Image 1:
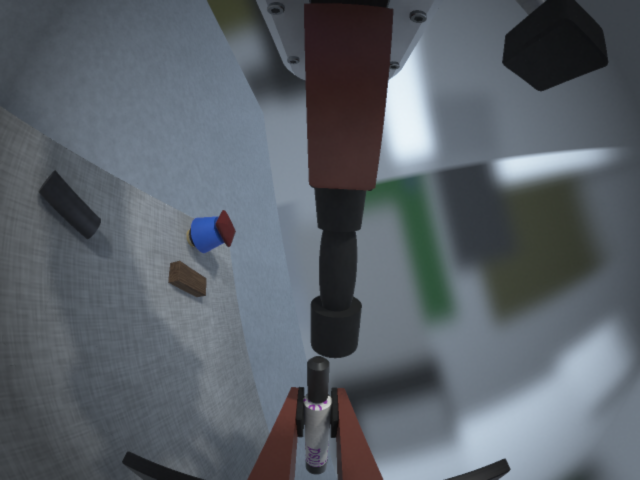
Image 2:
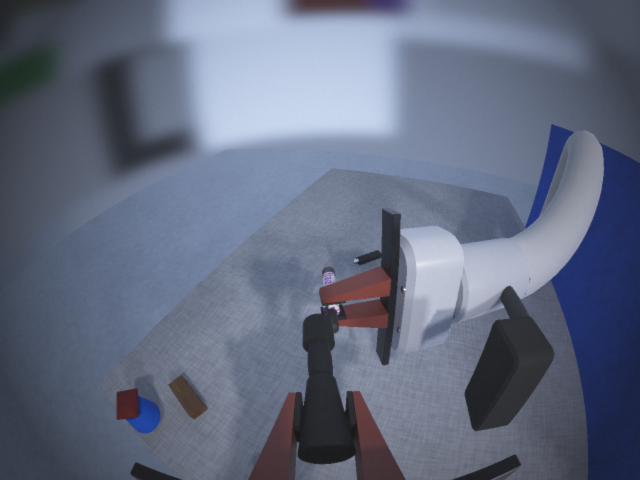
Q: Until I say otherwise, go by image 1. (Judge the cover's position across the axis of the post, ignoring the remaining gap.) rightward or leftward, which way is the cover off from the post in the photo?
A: rightward
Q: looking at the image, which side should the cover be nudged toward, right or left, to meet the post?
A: left
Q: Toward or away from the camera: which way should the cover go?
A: Toward the camera
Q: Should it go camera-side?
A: Yes.
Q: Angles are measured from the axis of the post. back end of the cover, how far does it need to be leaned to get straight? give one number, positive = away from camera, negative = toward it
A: +3°
